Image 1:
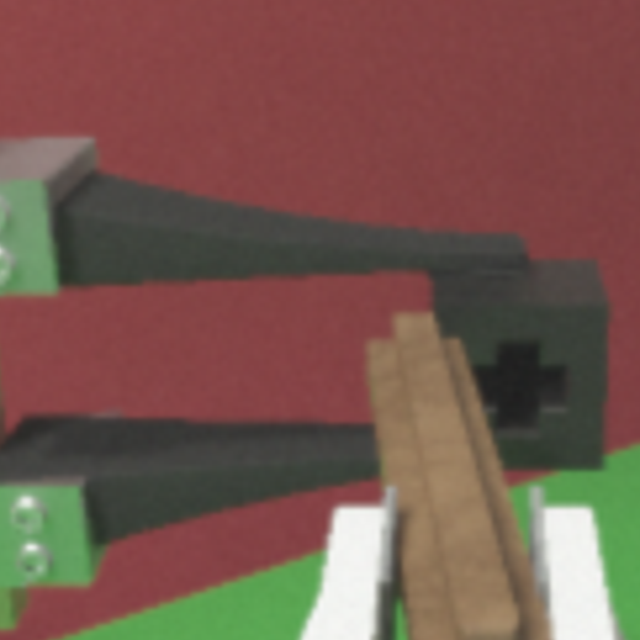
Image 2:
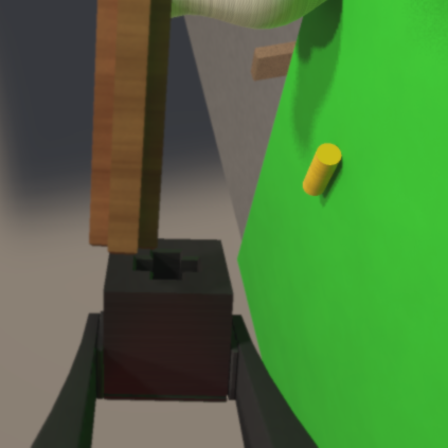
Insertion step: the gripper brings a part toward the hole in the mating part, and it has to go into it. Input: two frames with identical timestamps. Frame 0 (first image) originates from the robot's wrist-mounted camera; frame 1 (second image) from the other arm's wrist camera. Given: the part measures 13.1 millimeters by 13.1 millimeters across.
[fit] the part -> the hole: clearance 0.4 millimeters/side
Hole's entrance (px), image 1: (519, 388)
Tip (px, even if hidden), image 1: (412, 356)
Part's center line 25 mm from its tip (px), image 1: (428, 423)
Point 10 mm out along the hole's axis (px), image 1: (521, 411)
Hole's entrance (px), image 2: (167, 263)
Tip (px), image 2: (123, 244)
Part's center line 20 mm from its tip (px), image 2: (128, 142)
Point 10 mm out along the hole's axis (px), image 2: (168, 221)
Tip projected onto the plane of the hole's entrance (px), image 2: (123, 297)
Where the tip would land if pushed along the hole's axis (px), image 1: (415, 331)

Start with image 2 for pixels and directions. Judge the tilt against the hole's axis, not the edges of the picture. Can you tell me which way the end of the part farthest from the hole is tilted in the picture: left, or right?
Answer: Right

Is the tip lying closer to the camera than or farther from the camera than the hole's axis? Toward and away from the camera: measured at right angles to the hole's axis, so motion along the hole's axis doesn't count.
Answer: Closer

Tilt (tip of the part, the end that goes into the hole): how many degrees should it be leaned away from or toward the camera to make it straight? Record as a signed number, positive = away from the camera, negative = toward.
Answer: 6°

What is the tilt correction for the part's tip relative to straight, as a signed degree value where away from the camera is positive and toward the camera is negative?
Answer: +6°

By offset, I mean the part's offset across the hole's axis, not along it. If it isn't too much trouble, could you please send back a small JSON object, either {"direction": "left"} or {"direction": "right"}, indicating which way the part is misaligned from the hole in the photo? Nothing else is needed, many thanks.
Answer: {"direction": "left"}

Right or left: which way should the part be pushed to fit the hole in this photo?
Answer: It should be pushed to the right.

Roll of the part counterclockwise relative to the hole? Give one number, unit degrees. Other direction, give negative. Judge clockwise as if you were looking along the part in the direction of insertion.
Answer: 0

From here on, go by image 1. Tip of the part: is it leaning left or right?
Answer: Left.

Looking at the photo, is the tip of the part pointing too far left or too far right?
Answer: It's pointing too far left.

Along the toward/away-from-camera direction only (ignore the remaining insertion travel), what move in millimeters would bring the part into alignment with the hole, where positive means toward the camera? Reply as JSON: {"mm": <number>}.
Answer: {"mm": -9.2}

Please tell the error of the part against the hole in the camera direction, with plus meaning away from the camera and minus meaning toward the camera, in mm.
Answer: -9.2 mm
